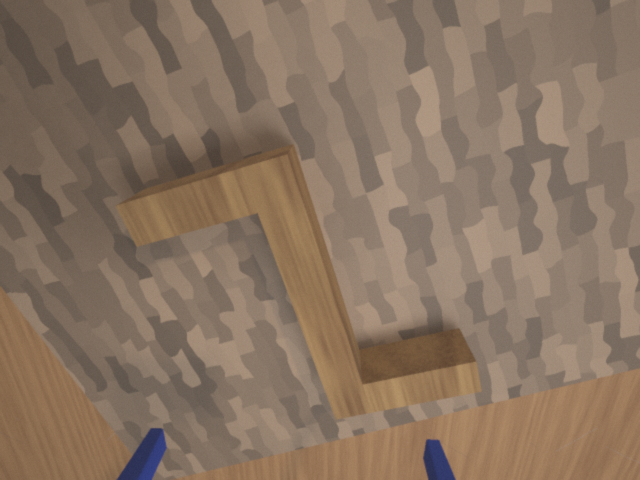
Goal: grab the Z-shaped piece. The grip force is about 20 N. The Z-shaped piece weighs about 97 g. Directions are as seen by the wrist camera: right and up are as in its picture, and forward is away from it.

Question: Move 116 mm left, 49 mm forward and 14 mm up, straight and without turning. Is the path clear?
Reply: Yes.

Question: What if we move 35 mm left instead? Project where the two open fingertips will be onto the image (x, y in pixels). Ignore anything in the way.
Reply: (60, 438) and (318, 449)

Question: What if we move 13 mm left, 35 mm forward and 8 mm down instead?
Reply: (167, 414) and (370, 422)

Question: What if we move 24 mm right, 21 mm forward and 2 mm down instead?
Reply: (248, 417) and (472, 426)

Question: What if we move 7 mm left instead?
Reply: (145, 438) and (404, 449)

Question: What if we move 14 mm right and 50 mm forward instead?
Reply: (239, 382) and (425, 389)

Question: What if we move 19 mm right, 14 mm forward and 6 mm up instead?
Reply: (230, 403) and (464, 412)
